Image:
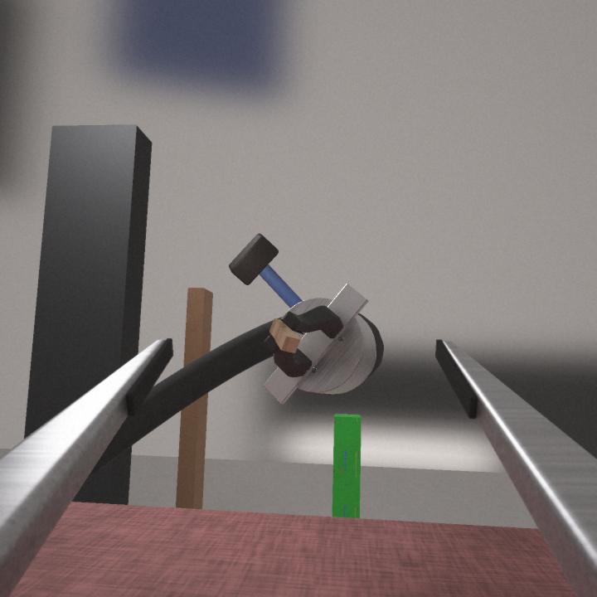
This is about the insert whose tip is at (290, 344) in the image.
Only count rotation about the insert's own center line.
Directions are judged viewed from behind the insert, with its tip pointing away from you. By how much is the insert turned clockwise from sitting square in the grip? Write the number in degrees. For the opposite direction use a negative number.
20.0
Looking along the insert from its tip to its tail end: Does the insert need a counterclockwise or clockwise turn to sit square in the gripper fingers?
Clockwise
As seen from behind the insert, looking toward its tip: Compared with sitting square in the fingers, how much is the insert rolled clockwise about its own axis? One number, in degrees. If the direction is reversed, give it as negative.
20.0
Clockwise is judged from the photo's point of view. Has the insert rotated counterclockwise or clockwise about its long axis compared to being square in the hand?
Counterclockwise
